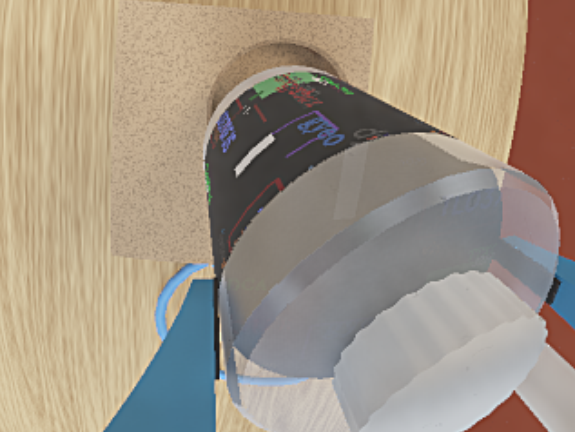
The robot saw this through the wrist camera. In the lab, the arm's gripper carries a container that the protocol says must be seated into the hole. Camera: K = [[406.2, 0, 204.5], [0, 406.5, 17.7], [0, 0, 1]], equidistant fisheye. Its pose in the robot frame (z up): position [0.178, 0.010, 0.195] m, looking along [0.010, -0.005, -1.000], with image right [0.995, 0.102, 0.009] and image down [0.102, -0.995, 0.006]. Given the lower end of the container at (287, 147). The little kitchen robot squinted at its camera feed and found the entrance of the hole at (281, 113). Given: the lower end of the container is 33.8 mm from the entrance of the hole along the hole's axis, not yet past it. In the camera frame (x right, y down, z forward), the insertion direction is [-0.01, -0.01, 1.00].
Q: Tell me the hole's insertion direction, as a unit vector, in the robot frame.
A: [0.00, 0.00, -1.00]
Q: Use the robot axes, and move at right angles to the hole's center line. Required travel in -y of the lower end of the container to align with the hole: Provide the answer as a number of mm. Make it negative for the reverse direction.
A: -5
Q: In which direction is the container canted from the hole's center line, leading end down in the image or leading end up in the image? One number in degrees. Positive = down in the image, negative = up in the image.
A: -2
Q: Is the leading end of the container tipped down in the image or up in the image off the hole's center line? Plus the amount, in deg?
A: 2 deg up
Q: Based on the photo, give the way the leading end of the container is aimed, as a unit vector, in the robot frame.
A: [-0.03, 0.03, -1.00]
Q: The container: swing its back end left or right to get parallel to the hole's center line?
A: Left
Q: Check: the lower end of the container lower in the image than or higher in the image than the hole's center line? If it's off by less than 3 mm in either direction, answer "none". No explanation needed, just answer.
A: Lower
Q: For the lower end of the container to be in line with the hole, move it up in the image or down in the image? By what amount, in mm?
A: 4 mm up
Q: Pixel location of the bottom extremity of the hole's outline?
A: (279, 178)
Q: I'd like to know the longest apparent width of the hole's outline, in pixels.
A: 140
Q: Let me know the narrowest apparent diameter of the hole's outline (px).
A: 131
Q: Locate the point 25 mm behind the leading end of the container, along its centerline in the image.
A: (305, 174)
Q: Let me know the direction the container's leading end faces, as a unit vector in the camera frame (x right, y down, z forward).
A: [-0.04, -0.03, 1.00]
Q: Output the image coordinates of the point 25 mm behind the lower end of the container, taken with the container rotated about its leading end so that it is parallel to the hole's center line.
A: (303, 172)
